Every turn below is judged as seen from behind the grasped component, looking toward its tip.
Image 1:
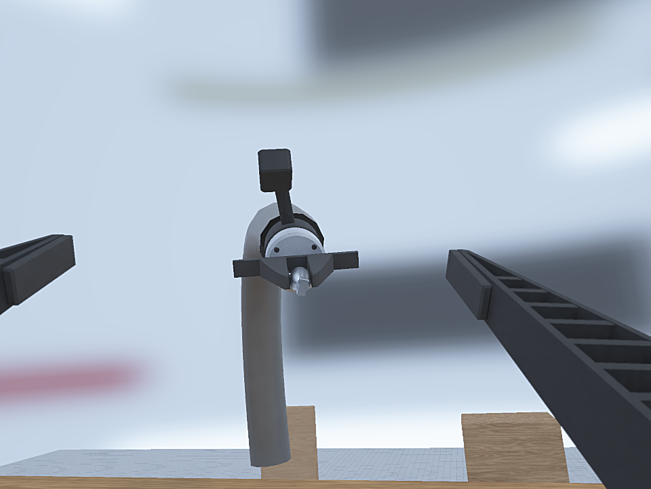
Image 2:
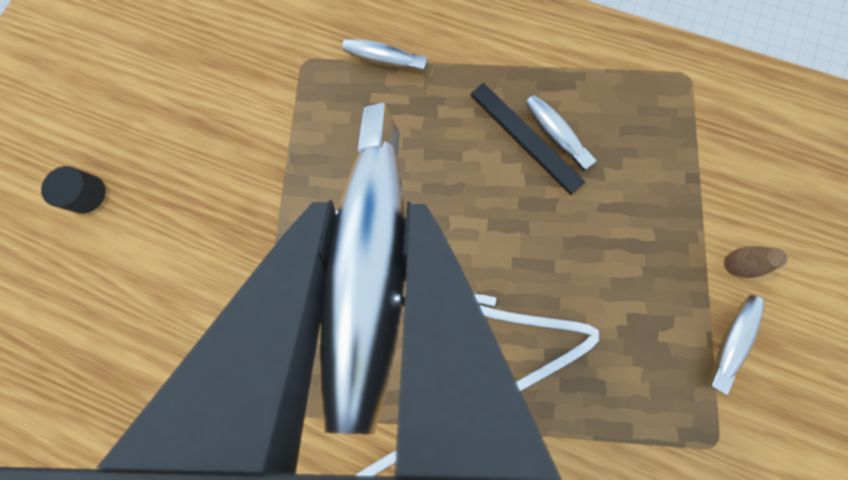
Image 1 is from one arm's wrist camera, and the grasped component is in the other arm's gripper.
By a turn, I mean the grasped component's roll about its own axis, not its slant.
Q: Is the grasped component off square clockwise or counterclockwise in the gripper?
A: counterclockwise
